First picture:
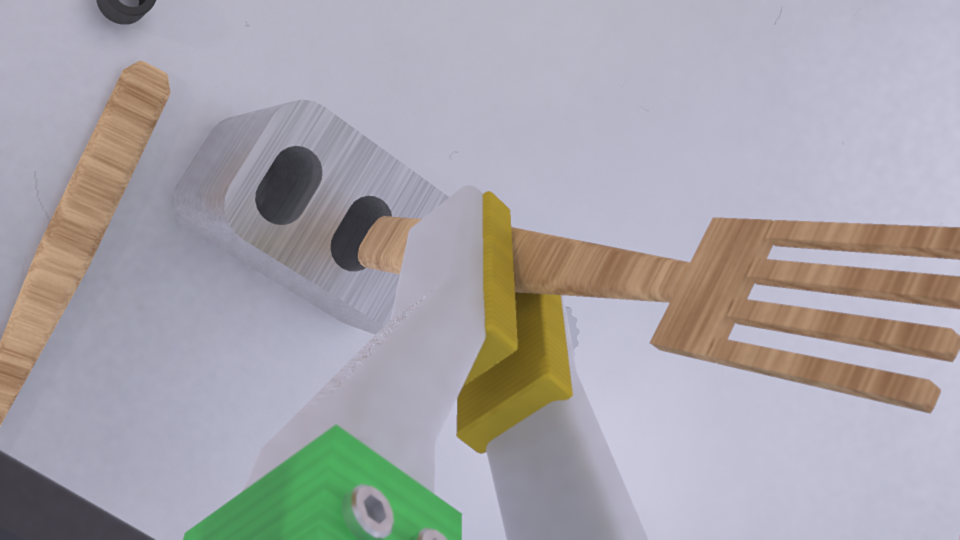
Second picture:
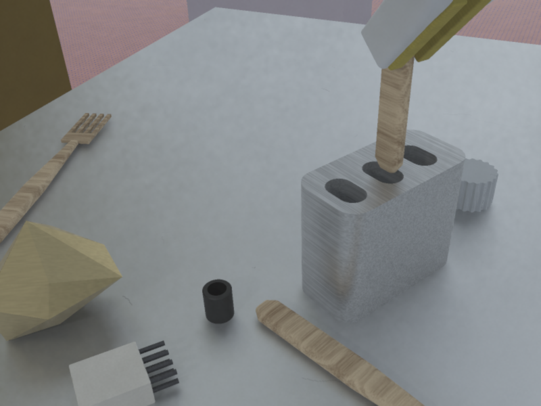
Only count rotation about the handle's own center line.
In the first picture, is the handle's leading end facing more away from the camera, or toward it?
away
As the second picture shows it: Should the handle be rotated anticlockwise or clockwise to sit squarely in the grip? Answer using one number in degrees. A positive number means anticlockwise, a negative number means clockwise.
-6
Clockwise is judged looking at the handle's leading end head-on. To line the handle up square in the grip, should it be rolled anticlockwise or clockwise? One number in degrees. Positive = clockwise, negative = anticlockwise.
-6
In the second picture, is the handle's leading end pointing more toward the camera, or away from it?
away
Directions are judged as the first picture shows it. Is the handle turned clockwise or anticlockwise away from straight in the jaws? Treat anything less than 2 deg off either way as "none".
anticlockwise
